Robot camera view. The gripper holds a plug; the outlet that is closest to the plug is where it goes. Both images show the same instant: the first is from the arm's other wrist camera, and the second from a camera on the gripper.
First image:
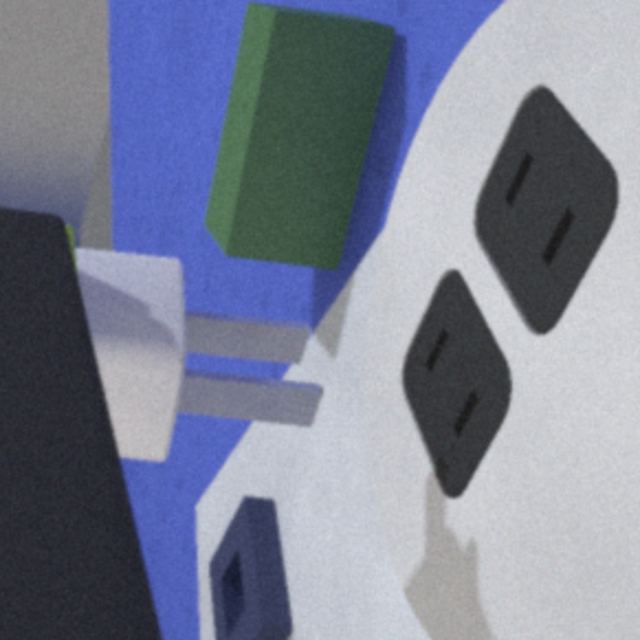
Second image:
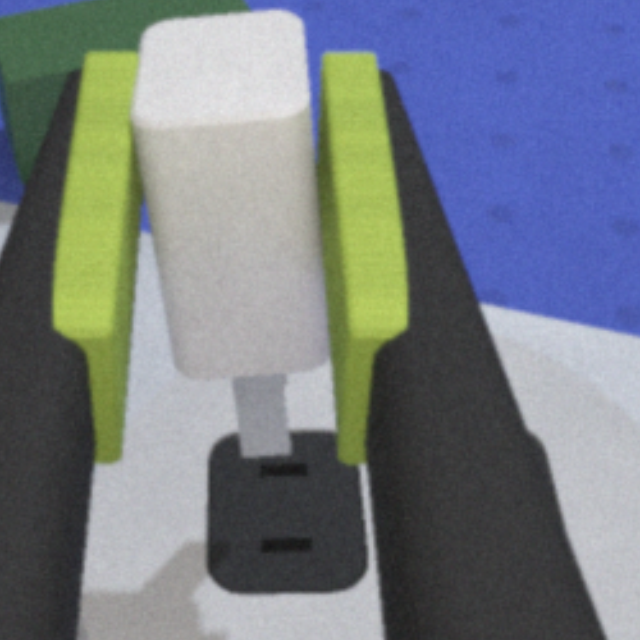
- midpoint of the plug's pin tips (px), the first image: (312, 374)
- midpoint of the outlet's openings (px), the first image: (450, 380)
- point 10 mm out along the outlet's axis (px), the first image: (377, 371)
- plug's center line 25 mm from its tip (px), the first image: (126, 353)
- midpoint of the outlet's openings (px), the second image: (285, 506)
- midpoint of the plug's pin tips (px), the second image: (266, 417)
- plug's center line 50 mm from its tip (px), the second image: (225, 103)
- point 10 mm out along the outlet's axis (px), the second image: (284, 460)
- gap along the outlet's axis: 18.0 mm
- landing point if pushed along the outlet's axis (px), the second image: (269, 502)
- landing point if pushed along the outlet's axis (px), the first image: (443, 389)

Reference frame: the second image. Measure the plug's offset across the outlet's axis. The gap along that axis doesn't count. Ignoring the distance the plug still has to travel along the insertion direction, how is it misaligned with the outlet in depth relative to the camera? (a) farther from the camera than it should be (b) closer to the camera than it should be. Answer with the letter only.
a

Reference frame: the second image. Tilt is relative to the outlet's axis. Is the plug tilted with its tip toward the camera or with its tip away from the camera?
It's tilted 4.3° with its tip toward the camera.

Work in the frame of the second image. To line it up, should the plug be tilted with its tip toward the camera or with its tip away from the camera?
Tilt it 4.3° with its tip away from the camera.

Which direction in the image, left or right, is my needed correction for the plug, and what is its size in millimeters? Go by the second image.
Right, 2.3 mm

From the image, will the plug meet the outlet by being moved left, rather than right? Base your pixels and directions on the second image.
No

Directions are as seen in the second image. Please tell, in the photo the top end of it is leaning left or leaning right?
left

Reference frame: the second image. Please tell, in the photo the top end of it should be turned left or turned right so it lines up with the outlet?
right

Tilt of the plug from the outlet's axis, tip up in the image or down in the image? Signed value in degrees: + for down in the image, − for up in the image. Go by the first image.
-0.4
